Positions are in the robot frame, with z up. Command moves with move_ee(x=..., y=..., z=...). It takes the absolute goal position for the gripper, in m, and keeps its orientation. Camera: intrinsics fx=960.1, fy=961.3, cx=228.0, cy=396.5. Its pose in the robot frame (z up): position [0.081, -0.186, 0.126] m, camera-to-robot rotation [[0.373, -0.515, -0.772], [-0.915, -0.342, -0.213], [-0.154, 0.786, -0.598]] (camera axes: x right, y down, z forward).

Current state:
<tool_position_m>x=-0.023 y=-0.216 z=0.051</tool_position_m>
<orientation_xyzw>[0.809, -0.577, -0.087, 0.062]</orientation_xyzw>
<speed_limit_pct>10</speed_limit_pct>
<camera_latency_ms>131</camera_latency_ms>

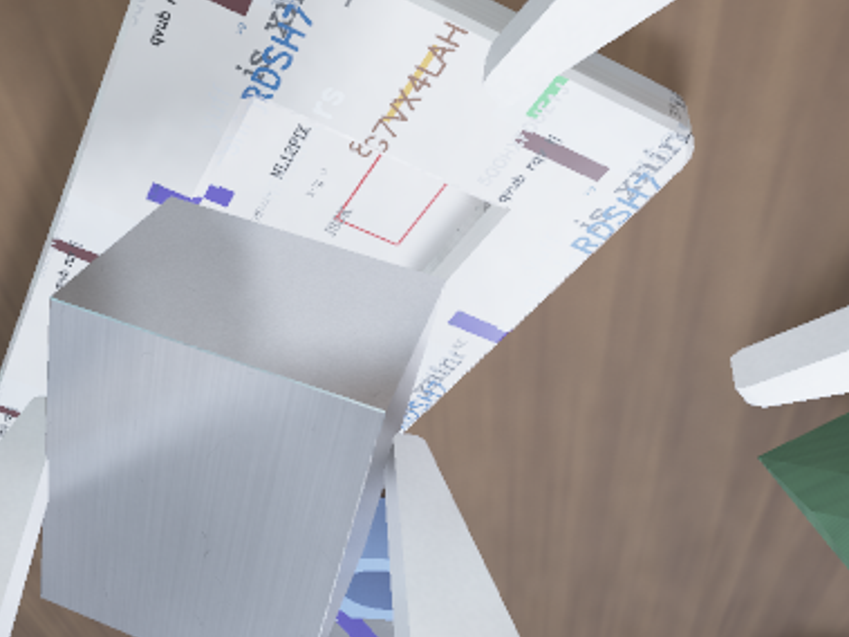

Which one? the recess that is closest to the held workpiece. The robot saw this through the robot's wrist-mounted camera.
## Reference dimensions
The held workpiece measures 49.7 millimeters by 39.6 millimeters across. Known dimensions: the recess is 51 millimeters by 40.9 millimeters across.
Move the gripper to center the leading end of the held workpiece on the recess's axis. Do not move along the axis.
move_ee(x=-0.026, y=-0.219, z=0.051)
